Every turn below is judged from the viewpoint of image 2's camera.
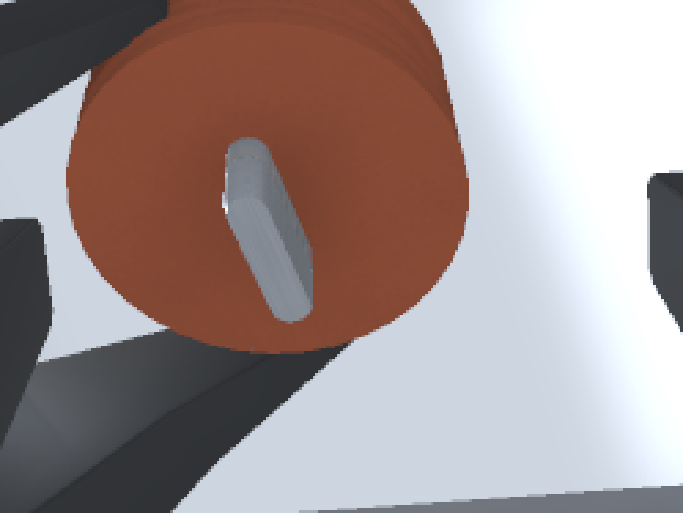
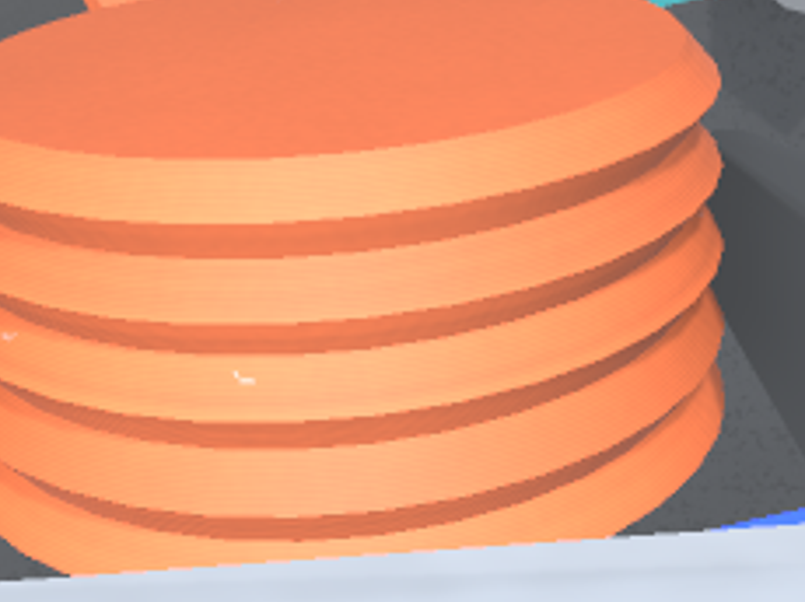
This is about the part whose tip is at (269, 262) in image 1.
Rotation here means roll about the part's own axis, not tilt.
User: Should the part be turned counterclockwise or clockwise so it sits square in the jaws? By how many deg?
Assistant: 14° clockwise
